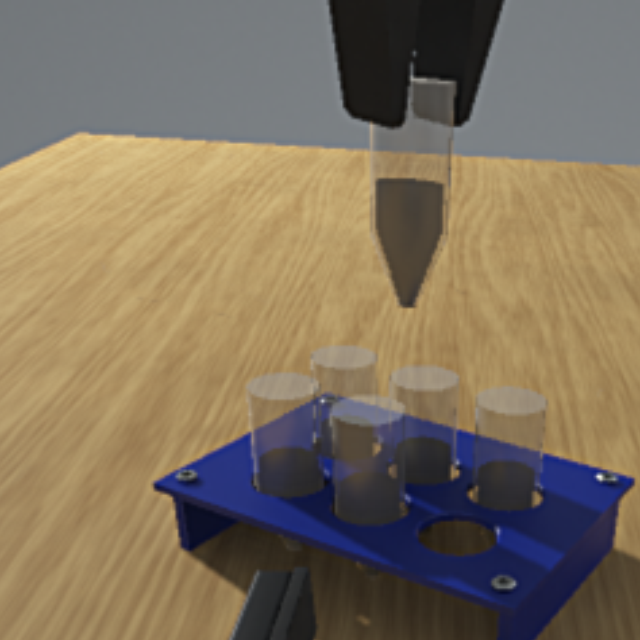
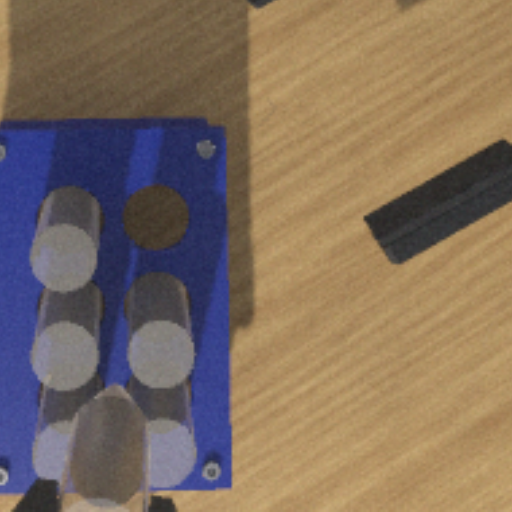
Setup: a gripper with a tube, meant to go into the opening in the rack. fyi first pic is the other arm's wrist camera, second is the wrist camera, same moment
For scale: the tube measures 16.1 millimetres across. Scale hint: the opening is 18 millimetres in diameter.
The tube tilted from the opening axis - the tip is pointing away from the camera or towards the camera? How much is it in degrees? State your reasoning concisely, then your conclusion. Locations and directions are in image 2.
If it were straight, the tube would be seen about 30° from end-on
It's seen about 31° from end-on
Its rear end leans 31 - 30 = 1° away from the camera, so its tip points towards the camera
Final answer: Towards, 1 degree
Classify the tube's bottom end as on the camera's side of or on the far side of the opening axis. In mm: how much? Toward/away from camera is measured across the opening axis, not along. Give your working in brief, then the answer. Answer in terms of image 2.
Image 2: tip at (115, 393), opening at (156, 219)
Image 1: tip at (407, 305), opening at (457, 532)
Let g be the gap along the axis, d the offset away from image 2's camera, and s the offset to the right in image 2
s ≈ -11.1 mm
In image 2 it looks 33.5 mm out along the axis: 0.35 g + 0.93 d + 0.06 s = 33.5
In image 1 it looks 48.0 mm out along the axis: 0.86 g + 0.24 d - 0.45 s = 48.0
Solving: g = 44.4 mm, d = 20.0 mm
Final answer: Far side, 20.0 mm
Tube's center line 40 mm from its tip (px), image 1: (412, 95)
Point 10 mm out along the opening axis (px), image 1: (458, 493)
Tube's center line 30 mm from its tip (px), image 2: (103, 492)
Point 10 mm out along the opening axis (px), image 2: (157, 233)
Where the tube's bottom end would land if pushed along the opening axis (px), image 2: (117, 296)
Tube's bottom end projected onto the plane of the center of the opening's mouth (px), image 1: (406, 489)
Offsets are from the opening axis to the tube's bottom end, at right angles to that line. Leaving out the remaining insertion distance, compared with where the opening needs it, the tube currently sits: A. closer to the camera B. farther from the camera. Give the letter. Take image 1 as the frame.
B
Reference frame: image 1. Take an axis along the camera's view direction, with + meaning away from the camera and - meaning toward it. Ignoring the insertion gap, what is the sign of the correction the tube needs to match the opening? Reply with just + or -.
-
